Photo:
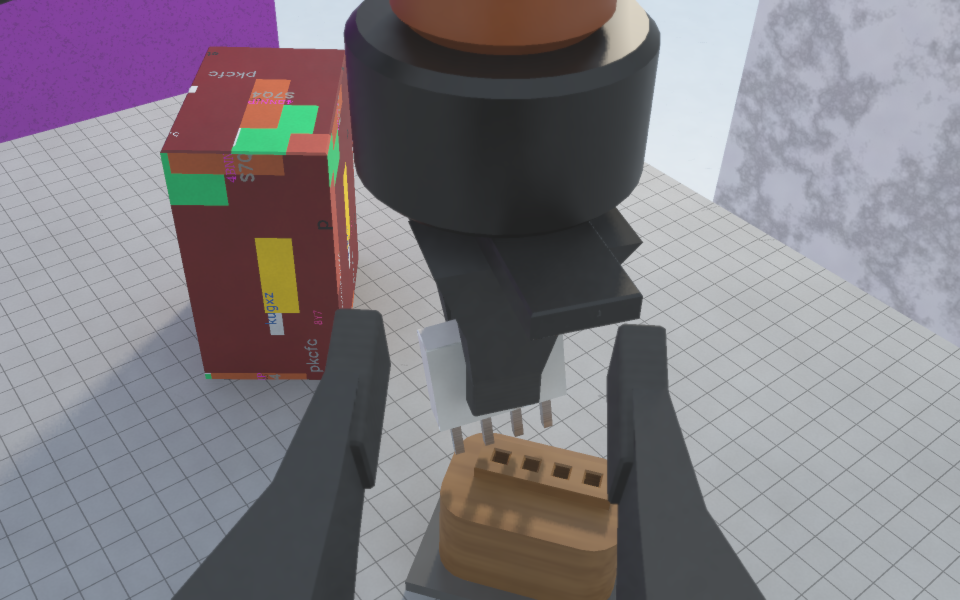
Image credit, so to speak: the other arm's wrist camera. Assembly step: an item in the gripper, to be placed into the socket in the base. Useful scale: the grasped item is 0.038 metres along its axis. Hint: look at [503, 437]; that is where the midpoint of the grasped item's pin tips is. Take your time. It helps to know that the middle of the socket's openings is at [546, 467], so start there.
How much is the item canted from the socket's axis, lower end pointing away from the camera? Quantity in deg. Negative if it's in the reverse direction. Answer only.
-1
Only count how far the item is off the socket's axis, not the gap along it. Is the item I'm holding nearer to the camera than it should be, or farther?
It's farther than it should be.
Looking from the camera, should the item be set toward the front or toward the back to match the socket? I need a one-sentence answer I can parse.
It should be set toward the front.
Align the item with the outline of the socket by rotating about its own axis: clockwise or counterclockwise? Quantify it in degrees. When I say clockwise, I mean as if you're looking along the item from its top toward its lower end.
Clockwise, 33°
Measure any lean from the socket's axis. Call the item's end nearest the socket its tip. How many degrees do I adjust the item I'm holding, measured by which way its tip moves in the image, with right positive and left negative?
-8°
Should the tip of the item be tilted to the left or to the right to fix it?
The tip should be tilted to the left.
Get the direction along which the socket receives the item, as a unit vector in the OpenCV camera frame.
[-0.04, 0.78, 0.63]
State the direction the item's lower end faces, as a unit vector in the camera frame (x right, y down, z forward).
[0.10, 0.79, 0.60]
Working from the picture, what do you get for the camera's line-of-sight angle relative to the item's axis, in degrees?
45°
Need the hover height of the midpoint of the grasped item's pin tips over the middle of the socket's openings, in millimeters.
2.9 mm
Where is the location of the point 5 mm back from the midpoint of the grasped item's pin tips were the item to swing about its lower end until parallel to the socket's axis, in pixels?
[504, 423]
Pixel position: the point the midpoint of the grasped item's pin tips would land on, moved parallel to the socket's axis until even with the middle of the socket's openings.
[502, 444]
